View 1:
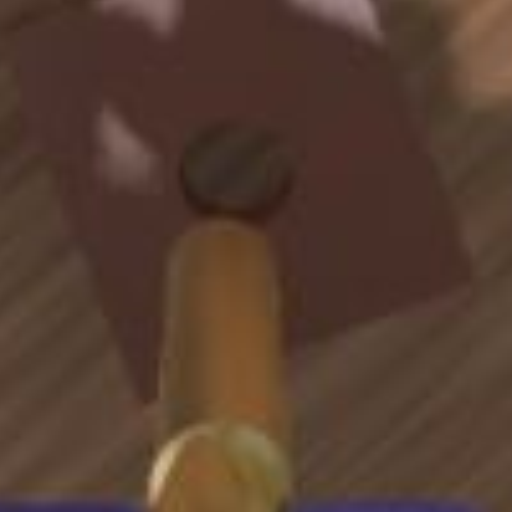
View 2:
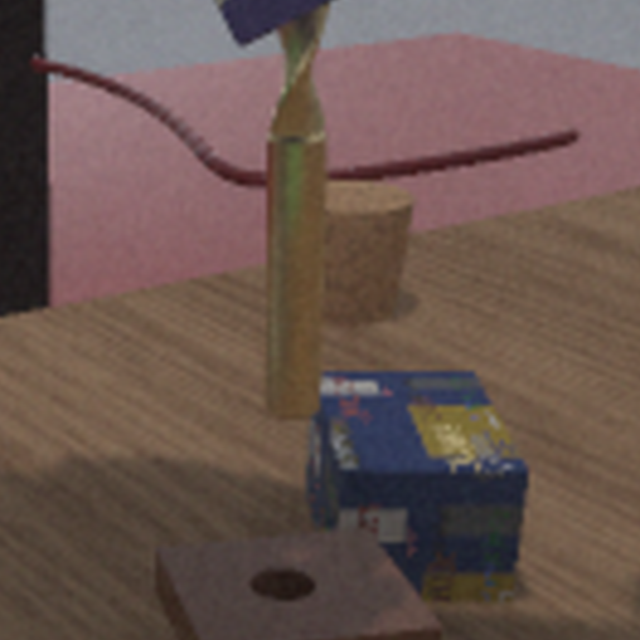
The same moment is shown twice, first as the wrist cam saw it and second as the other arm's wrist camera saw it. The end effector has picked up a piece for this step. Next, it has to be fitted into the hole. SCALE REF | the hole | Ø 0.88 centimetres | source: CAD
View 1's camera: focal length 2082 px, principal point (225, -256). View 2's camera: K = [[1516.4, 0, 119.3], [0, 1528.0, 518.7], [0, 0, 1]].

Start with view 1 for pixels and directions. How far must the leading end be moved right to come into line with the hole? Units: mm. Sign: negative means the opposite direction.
0.4

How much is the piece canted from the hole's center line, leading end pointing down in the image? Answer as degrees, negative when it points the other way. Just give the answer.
-2

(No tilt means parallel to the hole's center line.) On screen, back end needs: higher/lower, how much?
Higher, 2°

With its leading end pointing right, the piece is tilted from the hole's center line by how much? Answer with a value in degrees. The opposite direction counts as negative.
-1

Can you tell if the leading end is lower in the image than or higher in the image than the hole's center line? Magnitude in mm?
0.0 mm

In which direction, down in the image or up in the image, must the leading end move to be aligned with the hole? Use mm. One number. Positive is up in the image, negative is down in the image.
0.0

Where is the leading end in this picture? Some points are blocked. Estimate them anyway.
(222, 266)

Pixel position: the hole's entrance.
(234, 175)

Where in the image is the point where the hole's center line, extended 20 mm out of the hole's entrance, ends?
(230, 246)

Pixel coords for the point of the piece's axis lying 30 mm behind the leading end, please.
(221, 454)

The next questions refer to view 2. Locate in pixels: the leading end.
(292, 410)

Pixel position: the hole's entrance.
(282, 584)

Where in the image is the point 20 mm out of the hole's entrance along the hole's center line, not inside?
(290, 446)

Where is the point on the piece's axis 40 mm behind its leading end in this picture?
(298, 87)

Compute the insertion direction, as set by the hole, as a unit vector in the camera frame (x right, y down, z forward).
[0.00, 0.89, 0.45]

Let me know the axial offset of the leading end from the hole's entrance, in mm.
24.8 mm

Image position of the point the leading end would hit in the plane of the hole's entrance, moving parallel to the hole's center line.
(282, 582)

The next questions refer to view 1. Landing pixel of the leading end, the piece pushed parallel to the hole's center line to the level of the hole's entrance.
(229, 176)
